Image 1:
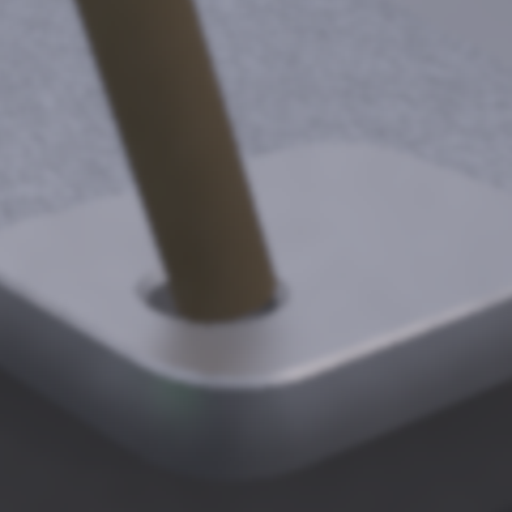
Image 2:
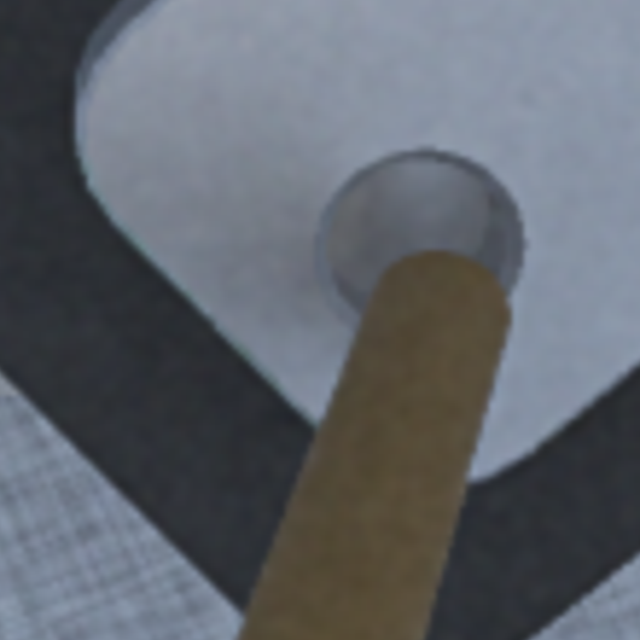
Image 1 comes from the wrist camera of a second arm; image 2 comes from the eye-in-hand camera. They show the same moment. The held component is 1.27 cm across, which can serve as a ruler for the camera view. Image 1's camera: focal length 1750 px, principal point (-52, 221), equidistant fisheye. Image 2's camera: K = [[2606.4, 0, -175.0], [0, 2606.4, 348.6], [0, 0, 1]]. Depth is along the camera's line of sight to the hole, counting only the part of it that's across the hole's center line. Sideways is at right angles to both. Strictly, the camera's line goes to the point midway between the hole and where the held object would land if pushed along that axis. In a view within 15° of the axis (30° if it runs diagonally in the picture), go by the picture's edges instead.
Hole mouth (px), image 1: (212, 290)
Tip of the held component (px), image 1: (226, 293)
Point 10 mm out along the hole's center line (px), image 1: (215, 213)
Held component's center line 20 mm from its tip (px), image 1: (181, 147)
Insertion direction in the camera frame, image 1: [0.03, 0.93, 0.37]
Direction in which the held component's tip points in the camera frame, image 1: [0.33, 0.84, 0.43]
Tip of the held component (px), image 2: (439, 314)
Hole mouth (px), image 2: (418, 250)
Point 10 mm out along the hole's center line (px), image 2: (435, 284)
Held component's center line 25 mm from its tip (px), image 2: (395, 446)
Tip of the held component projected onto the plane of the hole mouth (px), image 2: (436, 306)
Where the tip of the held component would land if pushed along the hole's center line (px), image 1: (225, 310)
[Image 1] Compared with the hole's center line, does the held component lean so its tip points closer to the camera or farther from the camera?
Farther
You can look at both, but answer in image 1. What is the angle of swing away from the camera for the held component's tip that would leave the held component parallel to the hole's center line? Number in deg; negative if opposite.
-8
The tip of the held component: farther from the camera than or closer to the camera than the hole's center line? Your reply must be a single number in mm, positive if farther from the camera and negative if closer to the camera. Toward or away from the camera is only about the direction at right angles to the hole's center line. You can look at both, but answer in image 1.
-5.4
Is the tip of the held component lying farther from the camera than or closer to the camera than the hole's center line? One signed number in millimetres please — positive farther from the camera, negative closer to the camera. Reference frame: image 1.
-5.4
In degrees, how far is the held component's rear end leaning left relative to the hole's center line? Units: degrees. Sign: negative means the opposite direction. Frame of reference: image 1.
+16
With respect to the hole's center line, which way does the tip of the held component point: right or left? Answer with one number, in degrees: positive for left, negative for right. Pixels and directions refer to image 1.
-16
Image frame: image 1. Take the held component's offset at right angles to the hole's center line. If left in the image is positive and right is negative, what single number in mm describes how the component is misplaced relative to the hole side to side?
-1.7 mm
